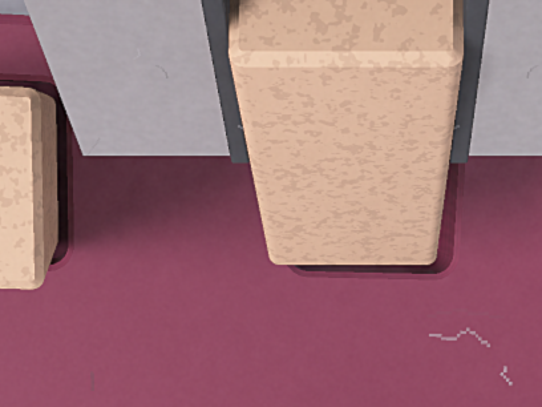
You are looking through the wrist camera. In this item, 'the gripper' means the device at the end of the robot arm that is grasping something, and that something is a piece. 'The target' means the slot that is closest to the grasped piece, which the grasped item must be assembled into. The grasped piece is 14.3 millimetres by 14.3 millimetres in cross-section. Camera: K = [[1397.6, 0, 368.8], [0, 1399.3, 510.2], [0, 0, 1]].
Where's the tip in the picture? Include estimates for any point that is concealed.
[353, 188]
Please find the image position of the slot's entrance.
[375, 186]
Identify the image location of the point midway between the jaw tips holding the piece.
[350, 70]
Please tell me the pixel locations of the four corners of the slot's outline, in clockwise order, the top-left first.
[292, 93], [463, 101], [453, 275], [287, 271]
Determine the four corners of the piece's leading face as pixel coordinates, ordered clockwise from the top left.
[278, 118], [427, 118], [428, 259], [277, 259]
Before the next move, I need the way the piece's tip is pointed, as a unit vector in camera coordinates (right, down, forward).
[0.00, 0.17, 0.98]
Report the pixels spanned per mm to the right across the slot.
10.2
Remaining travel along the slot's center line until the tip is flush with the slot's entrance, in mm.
Can't tell exactly from nearly end-on: about 9 to 24 mm. A look from the side would settle it.
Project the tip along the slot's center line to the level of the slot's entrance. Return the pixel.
[329, 181]
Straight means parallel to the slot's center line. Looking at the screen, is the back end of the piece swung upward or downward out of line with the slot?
upward
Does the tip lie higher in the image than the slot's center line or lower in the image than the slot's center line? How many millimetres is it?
higher, 0.5 mm
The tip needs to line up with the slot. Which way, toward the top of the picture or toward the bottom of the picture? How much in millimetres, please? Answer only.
down, 0.5 mm
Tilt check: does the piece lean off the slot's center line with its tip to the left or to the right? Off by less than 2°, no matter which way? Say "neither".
right
